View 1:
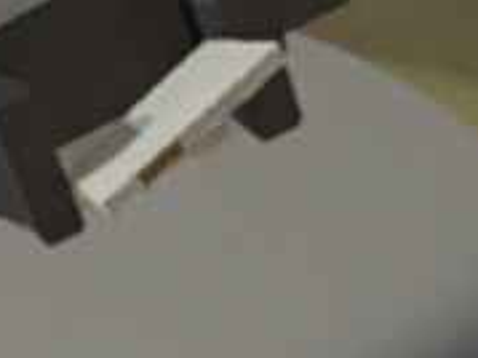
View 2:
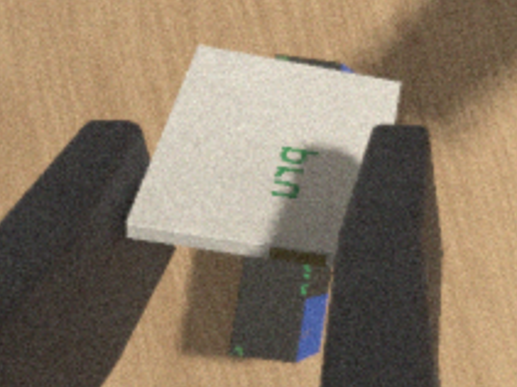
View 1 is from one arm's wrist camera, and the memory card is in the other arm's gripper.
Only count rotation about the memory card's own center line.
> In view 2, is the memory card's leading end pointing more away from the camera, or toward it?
Away
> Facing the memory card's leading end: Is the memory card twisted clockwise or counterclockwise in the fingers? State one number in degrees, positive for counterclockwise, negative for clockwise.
16
